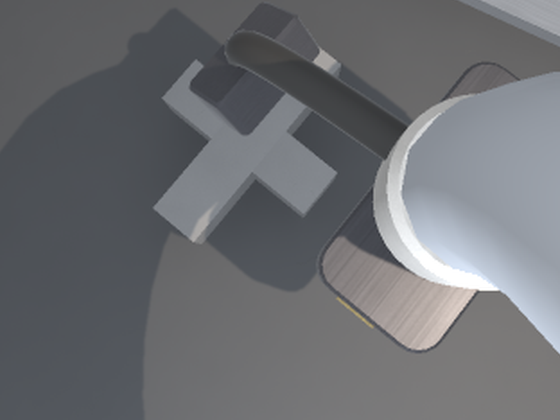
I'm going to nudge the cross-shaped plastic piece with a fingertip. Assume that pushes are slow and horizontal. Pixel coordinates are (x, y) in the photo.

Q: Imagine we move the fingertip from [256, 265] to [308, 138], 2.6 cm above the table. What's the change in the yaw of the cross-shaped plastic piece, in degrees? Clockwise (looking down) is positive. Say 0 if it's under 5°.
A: -35

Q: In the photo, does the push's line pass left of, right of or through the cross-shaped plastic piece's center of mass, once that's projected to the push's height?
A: Right of it

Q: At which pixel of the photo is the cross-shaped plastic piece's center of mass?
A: [250, 140]

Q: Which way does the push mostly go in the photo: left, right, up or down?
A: up
